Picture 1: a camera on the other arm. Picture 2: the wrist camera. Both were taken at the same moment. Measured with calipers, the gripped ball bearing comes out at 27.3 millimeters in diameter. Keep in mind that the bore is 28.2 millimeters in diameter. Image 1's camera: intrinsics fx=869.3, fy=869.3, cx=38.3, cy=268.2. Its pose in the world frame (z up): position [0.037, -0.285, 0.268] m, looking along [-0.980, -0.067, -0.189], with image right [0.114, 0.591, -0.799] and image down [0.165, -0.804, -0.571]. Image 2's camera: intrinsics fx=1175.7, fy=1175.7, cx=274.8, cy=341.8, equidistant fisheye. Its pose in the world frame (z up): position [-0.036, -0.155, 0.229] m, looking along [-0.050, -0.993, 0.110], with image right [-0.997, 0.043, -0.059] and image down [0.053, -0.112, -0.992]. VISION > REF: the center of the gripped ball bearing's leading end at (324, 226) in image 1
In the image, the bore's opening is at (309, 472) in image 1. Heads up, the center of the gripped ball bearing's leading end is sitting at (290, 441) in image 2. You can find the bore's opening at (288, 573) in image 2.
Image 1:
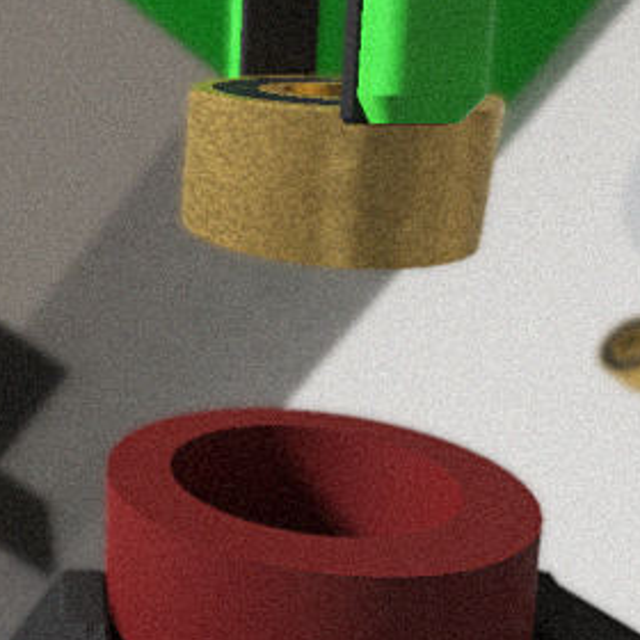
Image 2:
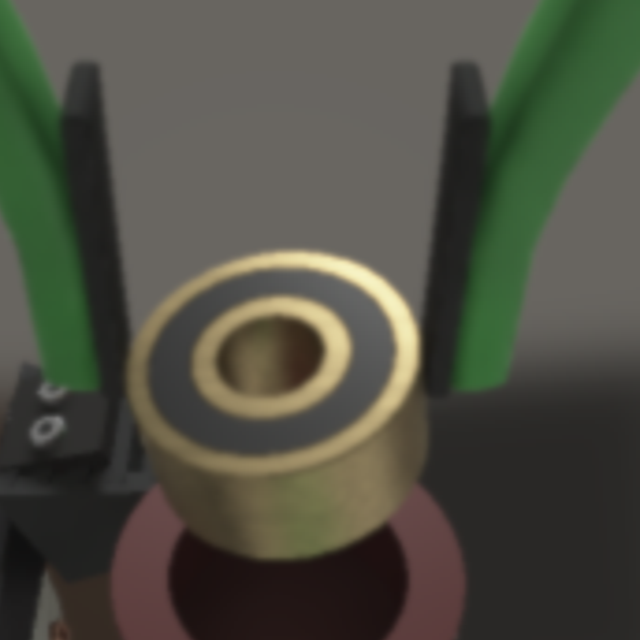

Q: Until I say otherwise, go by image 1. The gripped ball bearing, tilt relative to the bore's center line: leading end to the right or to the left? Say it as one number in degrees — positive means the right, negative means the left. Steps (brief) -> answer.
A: Leading end at (324, 226)
10 mm back along its center line: (336, 122)
If it were straight, that would be at (329, 121)
The difference has a component of 6.4 px to the right
At about 11.22 px/mm, that's 6.4 / 11.22 = 0.6 mm
Its rear end leans asin(0.6 / 10) = 3° that way, so its leading end points to the left
=> -3
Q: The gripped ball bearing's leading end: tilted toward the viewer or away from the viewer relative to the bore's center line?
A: Away
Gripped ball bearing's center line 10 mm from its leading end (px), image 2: (275, 375)
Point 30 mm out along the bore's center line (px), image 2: (291, 409)
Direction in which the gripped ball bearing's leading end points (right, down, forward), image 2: [0.15, 0.67, 0.73]
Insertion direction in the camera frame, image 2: [0.00, 0.68, 0.73]
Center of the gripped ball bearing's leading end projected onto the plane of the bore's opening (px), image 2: (288, 574)
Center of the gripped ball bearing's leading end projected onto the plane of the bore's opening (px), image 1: (310, 472)
